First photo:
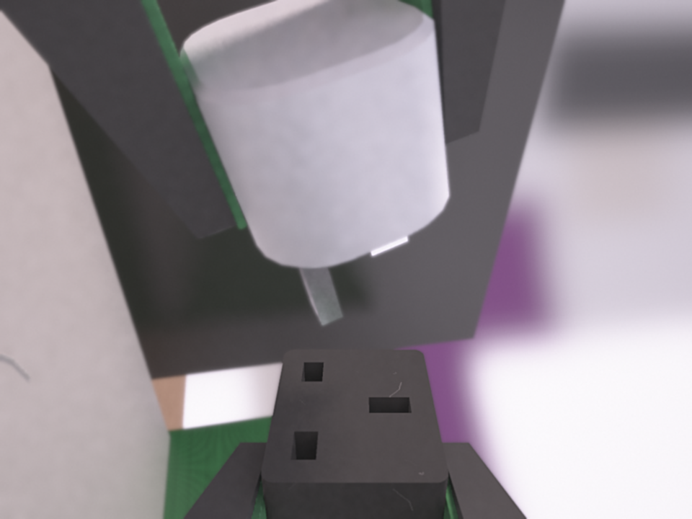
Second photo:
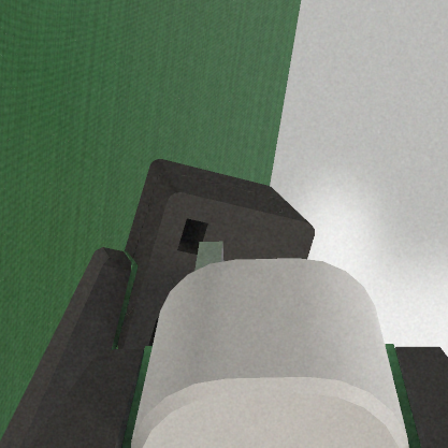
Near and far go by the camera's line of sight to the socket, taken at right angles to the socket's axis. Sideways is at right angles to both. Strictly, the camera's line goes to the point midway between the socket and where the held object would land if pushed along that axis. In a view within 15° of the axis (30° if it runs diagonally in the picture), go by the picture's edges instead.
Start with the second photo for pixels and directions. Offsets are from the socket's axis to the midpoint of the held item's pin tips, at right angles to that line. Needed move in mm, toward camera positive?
-6.6 mm

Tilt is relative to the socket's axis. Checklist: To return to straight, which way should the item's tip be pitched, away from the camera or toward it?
The tip should be pitched 2° away from the camera.

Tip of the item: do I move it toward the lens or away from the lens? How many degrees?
Away from the lens, 2°

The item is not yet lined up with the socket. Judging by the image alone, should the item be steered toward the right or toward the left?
Toward the left

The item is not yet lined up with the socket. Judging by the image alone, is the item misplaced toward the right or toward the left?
Toward the right

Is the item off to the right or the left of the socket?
It's off to the right.

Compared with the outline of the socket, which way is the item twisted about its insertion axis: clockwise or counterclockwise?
It's twisted counterclockwise.

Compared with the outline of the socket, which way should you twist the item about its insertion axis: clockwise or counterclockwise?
Twist it clockwise.

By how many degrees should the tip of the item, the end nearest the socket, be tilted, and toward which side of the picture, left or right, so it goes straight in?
18° to the left
